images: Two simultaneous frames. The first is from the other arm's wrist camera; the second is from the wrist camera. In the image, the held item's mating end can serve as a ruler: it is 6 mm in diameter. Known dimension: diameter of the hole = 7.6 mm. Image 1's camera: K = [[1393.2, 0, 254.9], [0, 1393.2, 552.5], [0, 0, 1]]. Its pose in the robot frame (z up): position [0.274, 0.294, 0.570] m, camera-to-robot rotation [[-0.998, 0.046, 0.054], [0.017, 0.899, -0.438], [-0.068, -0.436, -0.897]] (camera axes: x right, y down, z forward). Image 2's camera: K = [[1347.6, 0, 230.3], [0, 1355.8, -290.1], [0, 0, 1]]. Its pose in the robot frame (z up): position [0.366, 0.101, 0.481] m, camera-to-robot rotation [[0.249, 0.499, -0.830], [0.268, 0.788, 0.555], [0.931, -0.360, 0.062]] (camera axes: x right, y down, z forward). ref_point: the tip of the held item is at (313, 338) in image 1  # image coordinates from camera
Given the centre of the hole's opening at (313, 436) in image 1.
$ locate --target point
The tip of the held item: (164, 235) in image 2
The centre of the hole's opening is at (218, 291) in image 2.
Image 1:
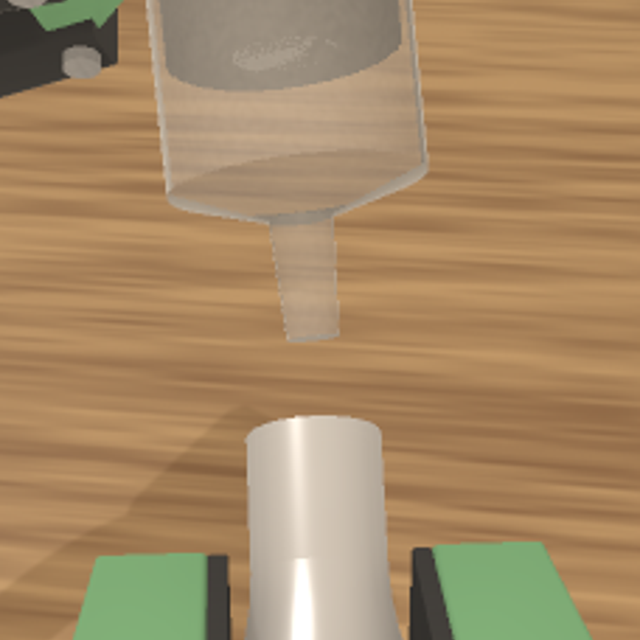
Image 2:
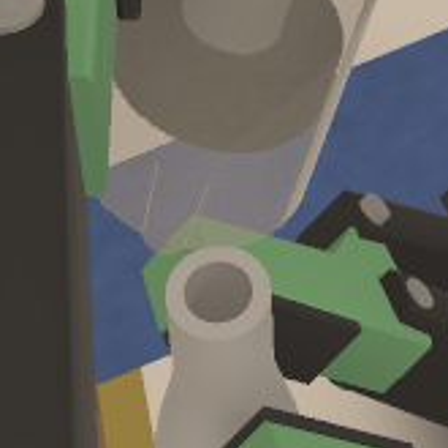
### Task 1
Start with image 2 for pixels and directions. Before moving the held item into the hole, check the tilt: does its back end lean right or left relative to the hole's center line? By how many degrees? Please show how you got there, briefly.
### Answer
Tip at (164, 235)
30 mm back along its center line: (227, 29)
If it were straight, that would be at (142, 25)
The difference has a component of 84.2 px right
At about 10.72 px/mm, that's 84.2 / 10.72 = 7.9 mm
Its back end leans asin(7.9 / 30) = 15° that way, so its tip points left
So: 15 degrees right
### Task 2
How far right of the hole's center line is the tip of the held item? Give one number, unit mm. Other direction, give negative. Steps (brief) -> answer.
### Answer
Tip at (164, 235), hole at (218, 291)
Gap along the axis ≈ 11.0 mm
Pushed straight in, it lands at (171, 300)
Its miss has a component of 47.3 px left
Scale that way ≈ 9.16 px/mm
Offset = 47.3 / 9.16 = 5.2 mm
So: -5.2
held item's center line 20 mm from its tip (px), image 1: (290, 118)
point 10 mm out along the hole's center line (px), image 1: (308, 327)
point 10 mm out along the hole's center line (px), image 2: (213, 232)
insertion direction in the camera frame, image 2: [0.04, 0.85, 0.52]
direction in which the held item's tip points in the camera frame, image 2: [-0.22, 0.83, 0.50]
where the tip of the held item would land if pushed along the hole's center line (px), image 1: (318, 453)
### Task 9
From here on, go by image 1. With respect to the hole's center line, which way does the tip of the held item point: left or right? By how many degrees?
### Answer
3 degrees right
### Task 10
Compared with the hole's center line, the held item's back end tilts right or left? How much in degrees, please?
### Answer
3 degrees left
